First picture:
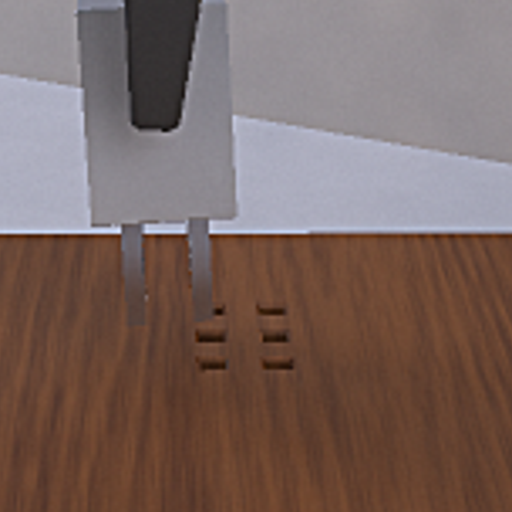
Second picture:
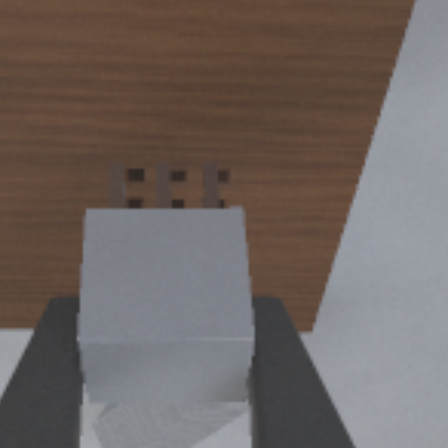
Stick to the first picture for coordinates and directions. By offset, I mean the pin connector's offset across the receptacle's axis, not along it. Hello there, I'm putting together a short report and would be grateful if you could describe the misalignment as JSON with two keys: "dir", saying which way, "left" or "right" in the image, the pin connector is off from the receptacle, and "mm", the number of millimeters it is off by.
{"dir": "left", "mm": 9}
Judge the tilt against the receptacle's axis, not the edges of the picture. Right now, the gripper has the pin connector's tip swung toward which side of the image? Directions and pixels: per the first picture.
Right
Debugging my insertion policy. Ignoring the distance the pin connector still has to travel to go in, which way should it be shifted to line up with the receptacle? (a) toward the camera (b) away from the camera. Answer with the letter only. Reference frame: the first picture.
b
